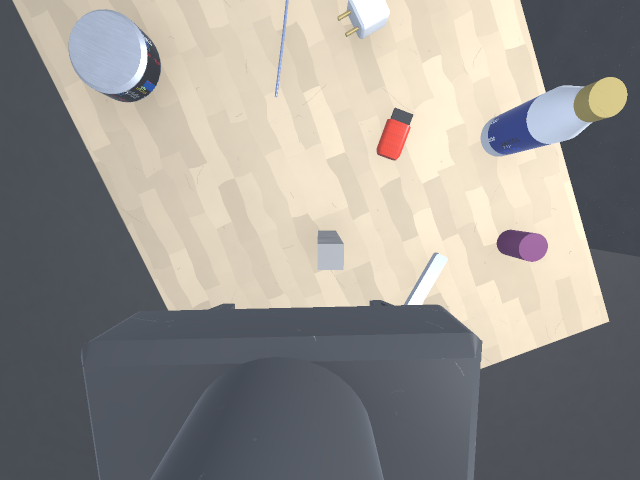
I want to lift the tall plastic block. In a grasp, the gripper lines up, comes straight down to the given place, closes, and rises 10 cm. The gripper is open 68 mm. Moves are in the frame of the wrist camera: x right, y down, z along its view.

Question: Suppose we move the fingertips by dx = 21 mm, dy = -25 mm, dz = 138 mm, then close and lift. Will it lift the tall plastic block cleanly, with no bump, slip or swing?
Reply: Yes

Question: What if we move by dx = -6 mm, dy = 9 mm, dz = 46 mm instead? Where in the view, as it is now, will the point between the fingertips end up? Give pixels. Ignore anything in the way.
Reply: [297, 302]

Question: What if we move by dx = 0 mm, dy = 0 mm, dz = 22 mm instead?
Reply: [304, 296]

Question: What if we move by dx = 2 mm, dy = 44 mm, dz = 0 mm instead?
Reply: [306, 393]

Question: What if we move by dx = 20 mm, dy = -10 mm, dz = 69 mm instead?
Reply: [333, 270]

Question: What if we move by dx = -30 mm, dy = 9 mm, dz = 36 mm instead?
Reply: [259, 306]

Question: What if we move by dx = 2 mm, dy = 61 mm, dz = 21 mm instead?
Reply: [308, 402]

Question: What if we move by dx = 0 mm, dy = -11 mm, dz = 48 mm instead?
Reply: [306, 273]

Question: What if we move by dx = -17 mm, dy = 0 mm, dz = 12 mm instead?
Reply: [273, 300]
